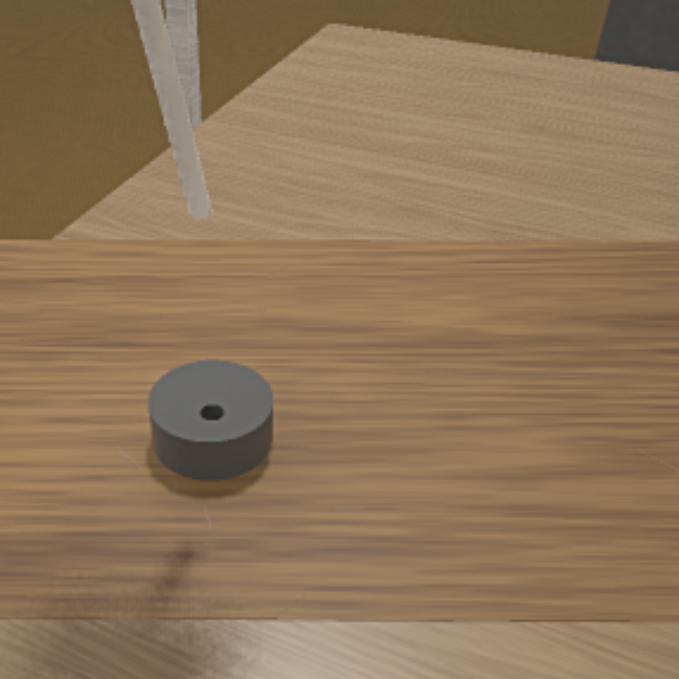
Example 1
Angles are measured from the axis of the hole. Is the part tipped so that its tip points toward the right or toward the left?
Its tip points toward the right.
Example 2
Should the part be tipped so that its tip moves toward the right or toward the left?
Its tip should move toward the left.
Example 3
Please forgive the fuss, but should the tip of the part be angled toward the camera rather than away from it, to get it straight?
Yes
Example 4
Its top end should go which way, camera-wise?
Away from the camera.
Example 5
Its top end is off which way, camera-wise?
Toward the camera.
